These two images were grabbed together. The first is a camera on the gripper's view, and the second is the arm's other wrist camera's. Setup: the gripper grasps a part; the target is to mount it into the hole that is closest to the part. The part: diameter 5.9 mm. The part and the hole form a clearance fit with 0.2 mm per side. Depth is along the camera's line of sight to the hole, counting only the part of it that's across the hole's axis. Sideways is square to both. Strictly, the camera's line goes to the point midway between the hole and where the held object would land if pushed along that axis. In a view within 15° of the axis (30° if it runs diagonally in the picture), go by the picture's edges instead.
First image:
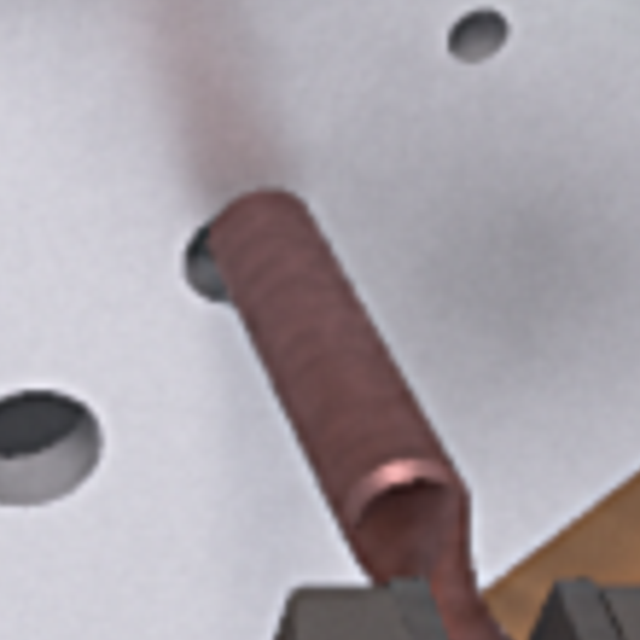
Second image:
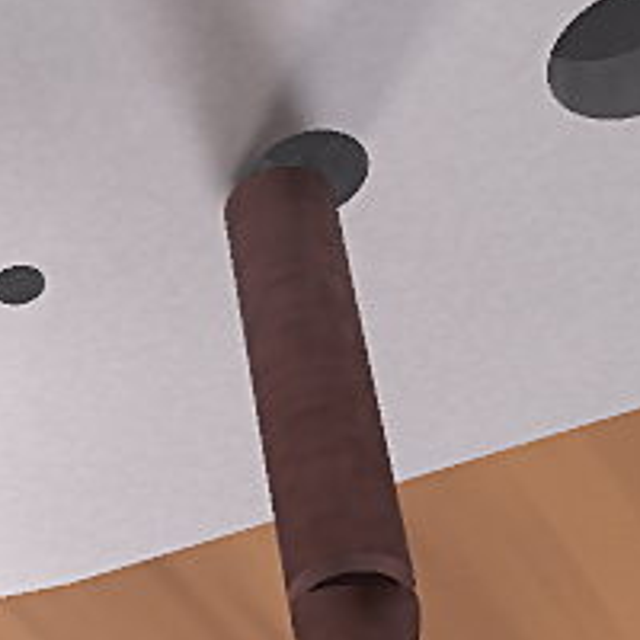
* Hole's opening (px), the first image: (238, 256)
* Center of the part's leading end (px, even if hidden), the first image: (258, 230)
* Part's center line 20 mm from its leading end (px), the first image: (358, 423)
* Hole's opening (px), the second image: (308, 175)
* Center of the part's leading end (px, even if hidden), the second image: (277, 198)
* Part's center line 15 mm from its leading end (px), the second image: (314, 397)
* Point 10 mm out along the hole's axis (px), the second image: (340, 299)
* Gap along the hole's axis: 0.3 mm
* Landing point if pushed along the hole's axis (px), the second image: (276, 195)
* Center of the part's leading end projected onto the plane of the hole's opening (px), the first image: (257, 228)
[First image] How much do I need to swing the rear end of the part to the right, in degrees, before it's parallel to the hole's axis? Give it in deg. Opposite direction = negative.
-1.4
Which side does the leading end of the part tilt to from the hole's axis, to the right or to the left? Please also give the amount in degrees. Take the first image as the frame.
Left, 1.4°
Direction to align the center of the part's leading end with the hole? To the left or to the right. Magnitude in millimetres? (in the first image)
Left, 1.6 mm
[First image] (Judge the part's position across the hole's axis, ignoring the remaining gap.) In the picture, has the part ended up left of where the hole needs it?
No
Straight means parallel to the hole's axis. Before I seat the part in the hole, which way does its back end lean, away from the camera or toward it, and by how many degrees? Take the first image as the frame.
Toward the camera, by 2.3 degrees.
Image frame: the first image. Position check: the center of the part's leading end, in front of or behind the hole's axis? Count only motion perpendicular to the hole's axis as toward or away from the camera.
In front
